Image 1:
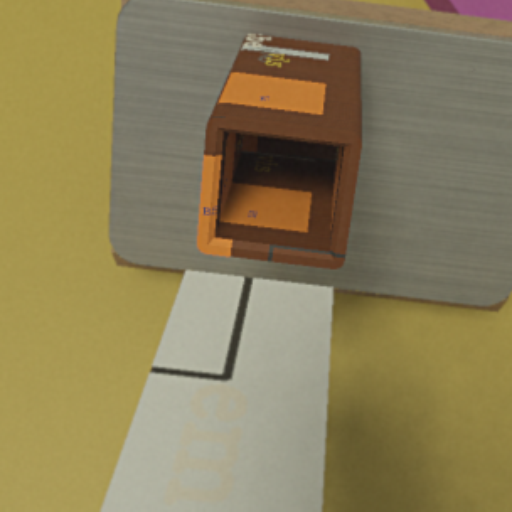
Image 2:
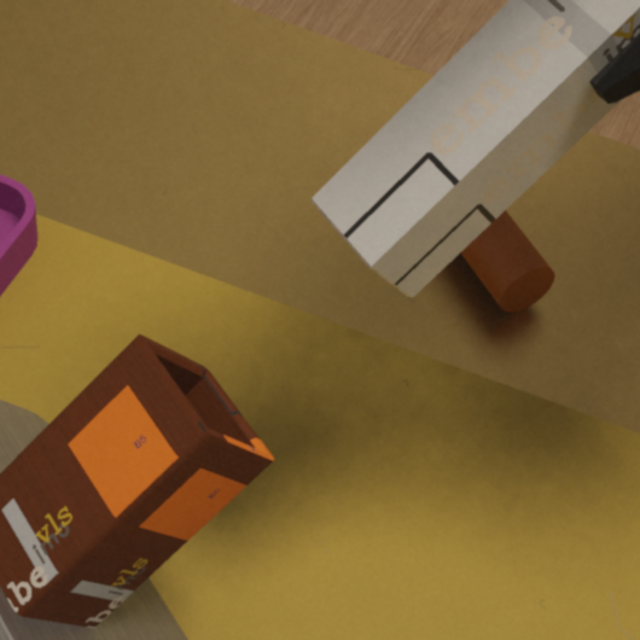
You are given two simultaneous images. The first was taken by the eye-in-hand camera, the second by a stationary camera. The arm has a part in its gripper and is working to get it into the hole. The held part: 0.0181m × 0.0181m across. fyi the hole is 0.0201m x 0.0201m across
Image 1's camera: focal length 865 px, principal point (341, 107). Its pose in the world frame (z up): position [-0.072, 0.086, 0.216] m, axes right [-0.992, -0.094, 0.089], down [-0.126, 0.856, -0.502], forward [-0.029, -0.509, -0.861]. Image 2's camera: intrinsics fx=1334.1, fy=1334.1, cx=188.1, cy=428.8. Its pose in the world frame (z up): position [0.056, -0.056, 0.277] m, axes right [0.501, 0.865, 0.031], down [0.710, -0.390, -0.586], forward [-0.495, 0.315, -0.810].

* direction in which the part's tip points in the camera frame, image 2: [-0.69, 0.67, 0.26]
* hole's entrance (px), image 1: (277, 195)
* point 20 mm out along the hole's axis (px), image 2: (285, 322)
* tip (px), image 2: (360, 250)
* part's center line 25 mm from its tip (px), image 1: (225, 488)
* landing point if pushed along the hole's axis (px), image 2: (208, 397)
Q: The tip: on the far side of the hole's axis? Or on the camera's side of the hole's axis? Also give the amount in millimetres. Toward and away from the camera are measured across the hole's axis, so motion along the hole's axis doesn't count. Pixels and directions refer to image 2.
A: far side, 1 mm
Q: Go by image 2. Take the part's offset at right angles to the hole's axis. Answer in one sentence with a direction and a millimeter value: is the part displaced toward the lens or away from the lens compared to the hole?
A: It is displaced 1 mm away from the lens.
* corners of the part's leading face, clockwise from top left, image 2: (312, 202), (353, 235), (408, 297), (368, 267)
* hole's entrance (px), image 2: (207, 398)
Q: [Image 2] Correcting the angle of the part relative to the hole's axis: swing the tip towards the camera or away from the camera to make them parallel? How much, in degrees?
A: 0°
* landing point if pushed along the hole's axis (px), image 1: (279, 200)
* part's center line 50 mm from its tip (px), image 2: (579, 37)
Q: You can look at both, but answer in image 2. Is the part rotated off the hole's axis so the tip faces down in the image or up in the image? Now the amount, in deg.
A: 0°
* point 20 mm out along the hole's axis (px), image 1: (265, 257)
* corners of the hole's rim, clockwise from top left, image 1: (222, 133), (344, 148), (329, 254), (213, 240)
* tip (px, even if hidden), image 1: (253, 338)
